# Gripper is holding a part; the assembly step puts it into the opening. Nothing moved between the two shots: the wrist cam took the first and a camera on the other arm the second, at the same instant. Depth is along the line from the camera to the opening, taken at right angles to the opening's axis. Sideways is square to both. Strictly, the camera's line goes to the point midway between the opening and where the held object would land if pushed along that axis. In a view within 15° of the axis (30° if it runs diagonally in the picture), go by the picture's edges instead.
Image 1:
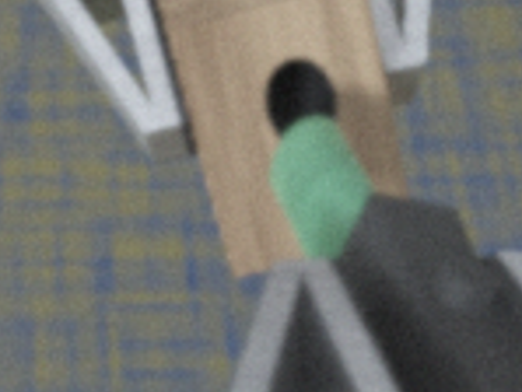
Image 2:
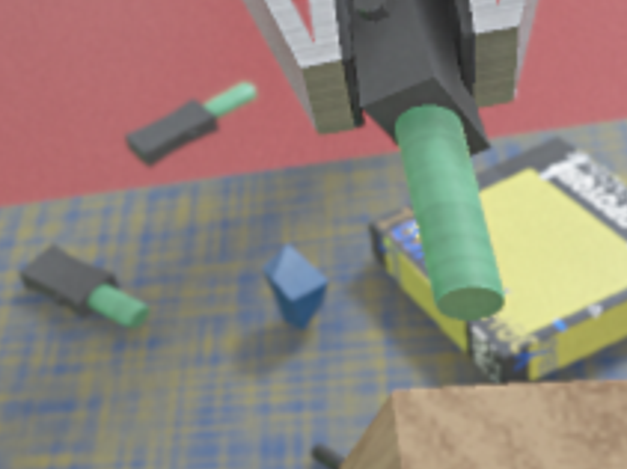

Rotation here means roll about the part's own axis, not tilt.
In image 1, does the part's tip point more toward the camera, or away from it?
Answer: Away

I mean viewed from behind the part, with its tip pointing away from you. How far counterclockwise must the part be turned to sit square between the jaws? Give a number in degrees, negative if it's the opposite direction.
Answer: 18

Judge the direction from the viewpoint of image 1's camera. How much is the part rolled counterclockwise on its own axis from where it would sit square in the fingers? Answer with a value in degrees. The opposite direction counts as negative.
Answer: -18

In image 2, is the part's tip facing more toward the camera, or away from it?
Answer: Toward
